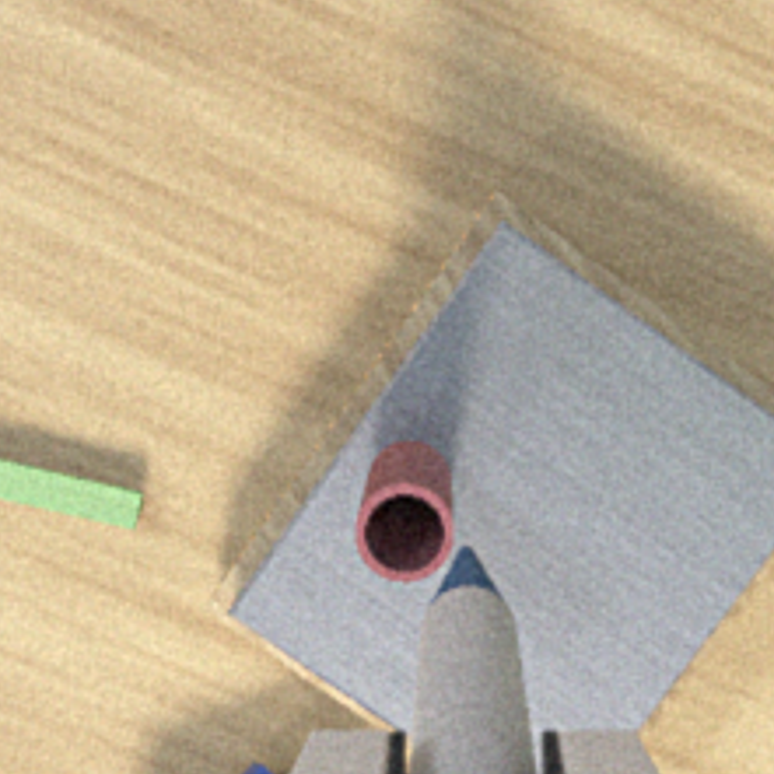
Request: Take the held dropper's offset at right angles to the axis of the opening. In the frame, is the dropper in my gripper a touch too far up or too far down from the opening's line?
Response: up

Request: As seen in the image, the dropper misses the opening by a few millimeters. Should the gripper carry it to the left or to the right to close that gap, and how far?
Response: To the left, 9.3 mm

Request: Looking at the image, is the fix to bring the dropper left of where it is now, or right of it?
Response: The fix is to bring it left.
